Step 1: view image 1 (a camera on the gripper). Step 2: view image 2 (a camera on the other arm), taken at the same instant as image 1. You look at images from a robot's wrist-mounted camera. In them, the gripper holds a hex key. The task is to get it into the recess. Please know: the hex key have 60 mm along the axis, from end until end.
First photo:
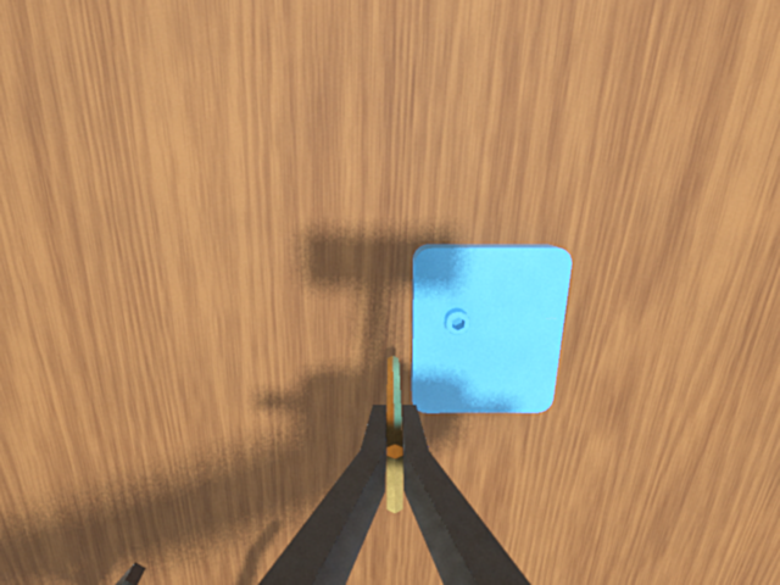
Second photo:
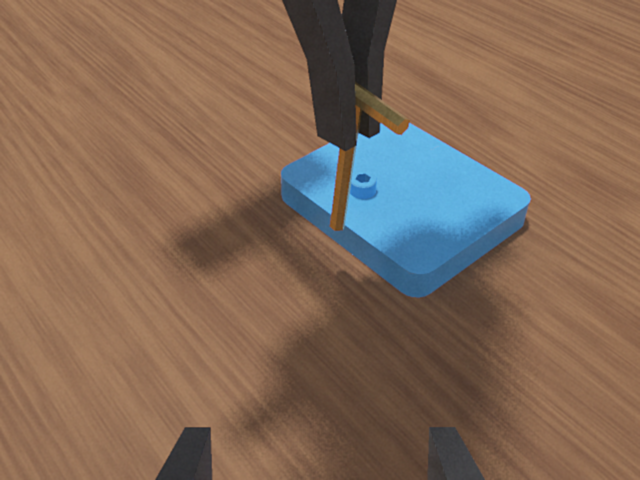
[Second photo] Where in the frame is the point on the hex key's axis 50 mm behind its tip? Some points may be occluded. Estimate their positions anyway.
(352, 112)

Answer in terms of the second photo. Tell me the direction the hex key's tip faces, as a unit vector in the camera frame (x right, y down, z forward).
[-0.07, 0.68, 0.73]

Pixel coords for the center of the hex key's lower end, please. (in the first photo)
(393, 360)

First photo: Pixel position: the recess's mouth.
(458, 323)

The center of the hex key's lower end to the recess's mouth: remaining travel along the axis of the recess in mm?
2.7 mm

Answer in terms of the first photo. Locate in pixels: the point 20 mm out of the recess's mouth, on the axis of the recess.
(466, 341)

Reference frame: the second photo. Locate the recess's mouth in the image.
(363, 178)

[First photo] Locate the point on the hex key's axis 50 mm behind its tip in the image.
(394, 441)

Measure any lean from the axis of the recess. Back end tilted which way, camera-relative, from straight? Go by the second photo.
Toward the camera.

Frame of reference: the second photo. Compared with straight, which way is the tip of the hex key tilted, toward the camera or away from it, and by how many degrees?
Away from the camera, 3.7°

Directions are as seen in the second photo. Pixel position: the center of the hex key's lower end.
(337, 226)

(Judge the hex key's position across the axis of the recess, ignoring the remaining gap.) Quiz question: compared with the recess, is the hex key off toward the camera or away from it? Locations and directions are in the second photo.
Toward it

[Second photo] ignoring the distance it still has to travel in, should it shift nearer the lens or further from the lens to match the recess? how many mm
further from the lens, 32.0 mm

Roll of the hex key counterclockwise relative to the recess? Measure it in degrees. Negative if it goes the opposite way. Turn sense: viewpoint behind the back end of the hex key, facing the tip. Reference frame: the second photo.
0.0

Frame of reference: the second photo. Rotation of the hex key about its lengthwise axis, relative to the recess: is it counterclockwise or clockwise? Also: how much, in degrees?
0.0°

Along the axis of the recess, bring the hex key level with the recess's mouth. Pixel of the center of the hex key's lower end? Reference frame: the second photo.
(337, 232)

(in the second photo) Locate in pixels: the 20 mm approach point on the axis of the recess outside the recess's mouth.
(365, 135)

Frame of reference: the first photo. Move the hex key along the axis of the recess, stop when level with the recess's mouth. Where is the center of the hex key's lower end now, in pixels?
(393, 358)

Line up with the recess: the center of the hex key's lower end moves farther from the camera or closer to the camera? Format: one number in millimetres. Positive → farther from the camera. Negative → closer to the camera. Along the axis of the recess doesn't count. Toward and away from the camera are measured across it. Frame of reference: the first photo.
-9.7

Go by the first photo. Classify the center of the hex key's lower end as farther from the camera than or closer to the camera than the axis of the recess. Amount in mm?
Farther, 9.7 mm

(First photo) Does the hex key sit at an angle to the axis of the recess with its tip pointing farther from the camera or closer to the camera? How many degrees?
Closer, 5.6°

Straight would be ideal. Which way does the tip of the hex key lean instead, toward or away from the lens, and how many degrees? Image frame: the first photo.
Toward the lens, 5.6°
